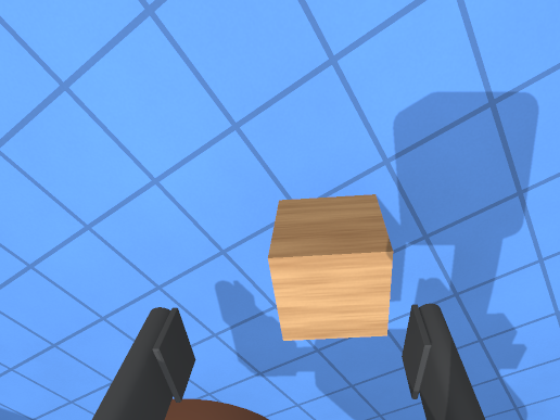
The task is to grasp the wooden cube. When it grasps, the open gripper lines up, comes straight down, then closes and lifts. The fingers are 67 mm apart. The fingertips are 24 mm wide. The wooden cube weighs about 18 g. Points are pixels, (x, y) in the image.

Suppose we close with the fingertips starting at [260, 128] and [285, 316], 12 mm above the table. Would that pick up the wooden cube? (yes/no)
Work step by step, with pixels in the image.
Way in: clear.
The fingers overlap it by 19 mm from their tips.
Width at the pads: 31 mm
Once gripped, the pads press on it head-on.
Weight: about 18 g
Center of mass: [330, 265], 13 mm horizontally from the middle of where it's gripped
The pads can hold that.
Answer: yes
